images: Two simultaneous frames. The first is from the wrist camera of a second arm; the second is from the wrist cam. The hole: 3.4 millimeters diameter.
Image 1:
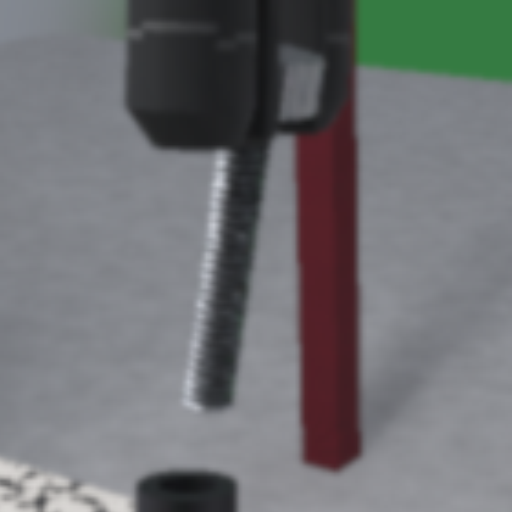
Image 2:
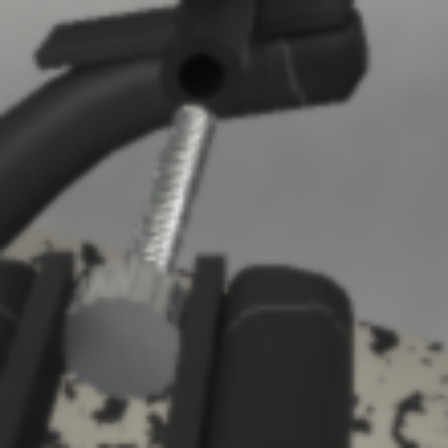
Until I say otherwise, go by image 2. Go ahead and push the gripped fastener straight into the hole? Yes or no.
No. Swing the gripped fastener's rear end 4° right and 9° closer to the camera, pivoting on its tip. Shift the gripped fastener 1 mm closer to the camera. Then slide it straight in.
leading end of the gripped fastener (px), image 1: (207, 403)
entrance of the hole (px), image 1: (187, 484)
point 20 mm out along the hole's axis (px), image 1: (197, 140)
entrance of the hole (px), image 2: (201, 76)
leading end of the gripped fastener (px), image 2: (195, 123)
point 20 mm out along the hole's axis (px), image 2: (169, 229)
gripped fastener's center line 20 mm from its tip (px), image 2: (125, 339)
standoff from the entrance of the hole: 5 mm
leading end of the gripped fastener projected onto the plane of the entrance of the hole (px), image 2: (202, 90)
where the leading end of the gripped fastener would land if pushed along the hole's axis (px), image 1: (205, 486)
